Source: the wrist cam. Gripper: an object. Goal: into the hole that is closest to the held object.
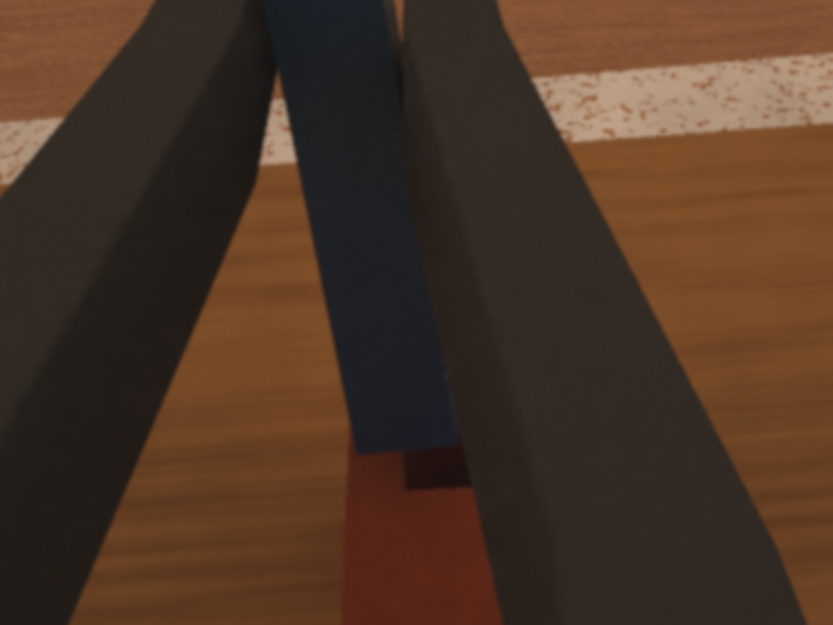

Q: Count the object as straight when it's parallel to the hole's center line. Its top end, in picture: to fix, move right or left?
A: right
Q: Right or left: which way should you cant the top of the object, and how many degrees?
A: Right, 5.2 degrees
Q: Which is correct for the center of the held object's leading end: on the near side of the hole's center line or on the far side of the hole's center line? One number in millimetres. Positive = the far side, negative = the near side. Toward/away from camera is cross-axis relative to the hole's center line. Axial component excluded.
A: +0.5
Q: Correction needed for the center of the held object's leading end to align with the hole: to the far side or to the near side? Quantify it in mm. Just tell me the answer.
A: 0.5 mm to the near side
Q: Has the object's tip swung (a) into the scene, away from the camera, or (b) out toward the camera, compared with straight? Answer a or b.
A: b
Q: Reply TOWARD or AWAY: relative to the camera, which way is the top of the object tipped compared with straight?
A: AWAY
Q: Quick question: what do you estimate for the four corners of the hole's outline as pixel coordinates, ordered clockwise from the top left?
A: (399, 409), (497, 404), (505, 485), (400, 491)
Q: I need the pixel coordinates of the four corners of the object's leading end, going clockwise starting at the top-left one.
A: (362, 388), (456, 377), (457, 445), (356, 455)
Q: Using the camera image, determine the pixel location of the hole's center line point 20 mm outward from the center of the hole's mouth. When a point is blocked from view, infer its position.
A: (444, 340)
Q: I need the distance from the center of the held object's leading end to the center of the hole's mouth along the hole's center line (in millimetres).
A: 6.0
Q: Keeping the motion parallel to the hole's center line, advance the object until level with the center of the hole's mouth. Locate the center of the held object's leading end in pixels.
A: (410, 445)
